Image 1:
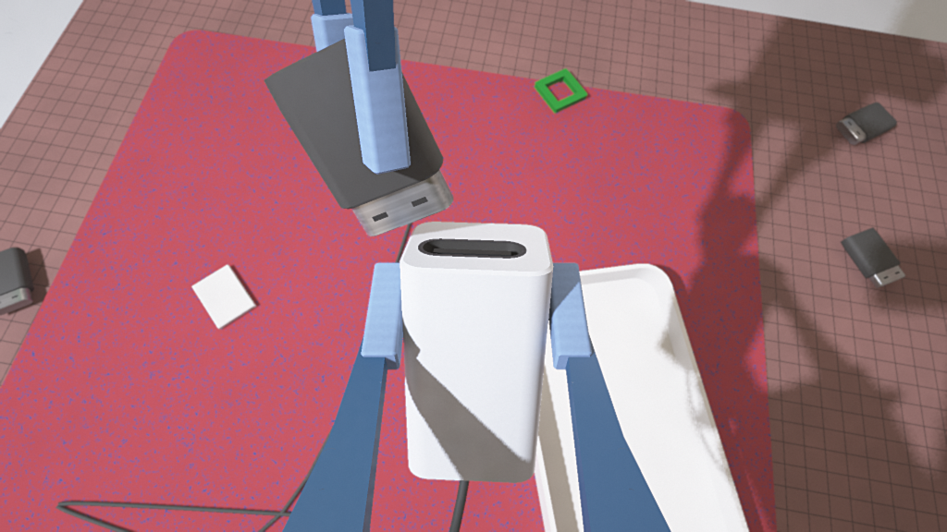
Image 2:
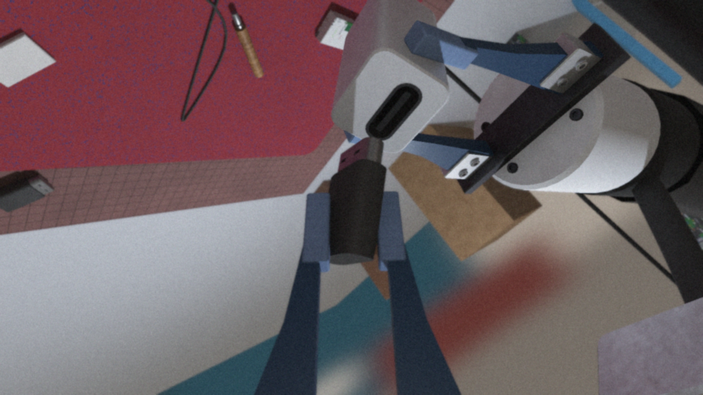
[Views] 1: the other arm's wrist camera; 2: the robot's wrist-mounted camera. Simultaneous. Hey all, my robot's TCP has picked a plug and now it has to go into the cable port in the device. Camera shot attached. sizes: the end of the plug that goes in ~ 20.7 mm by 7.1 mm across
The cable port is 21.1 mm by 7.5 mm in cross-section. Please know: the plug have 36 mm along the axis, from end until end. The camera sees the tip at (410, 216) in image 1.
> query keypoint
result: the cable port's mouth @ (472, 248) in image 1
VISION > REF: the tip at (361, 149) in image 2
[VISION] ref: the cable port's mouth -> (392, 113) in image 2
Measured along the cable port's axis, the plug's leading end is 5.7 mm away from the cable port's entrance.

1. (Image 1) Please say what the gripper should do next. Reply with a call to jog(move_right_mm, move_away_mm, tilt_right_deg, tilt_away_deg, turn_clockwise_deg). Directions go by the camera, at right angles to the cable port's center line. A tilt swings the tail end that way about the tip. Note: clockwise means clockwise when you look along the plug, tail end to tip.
jog(13.1, -4.1, 25, 6, -1)
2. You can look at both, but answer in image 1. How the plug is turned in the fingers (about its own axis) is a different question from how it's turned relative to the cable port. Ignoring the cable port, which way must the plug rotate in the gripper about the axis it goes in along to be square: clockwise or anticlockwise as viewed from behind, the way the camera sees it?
anticlockwise
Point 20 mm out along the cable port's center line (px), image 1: (474, 154)
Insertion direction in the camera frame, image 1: [-0.02, 0.91, 0.42]
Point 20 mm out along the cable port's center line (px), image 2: (392, 154)
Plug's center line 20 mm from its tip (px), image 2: (352, 207)
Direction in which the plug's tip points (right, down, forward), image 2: [0.15, -0.94, 0.32]
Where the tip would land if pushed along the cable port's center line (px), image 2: (362, 138)
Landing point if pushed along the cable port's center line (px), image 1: (411, 241)
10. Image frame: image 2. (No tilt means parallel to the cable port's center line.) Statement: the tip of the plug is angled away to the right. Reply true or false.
true
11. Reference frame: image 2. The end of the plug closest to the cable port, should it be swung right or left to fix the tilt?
It should be swung left.
